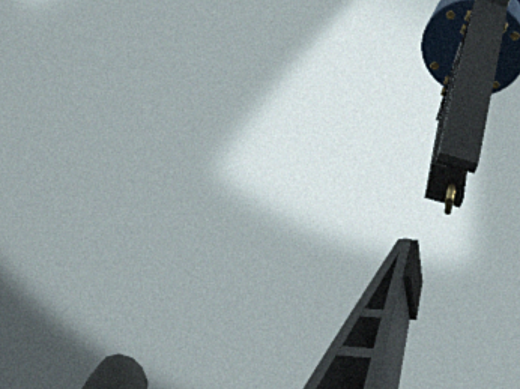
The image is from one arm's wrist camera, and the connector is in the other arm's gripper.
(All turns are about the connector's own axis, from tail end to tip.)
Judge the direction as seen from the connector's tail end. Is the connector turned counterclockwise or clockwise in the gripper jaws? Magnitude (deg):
10° clockwise
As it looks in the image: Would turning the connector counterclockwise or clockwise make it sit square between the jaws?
Clockwise
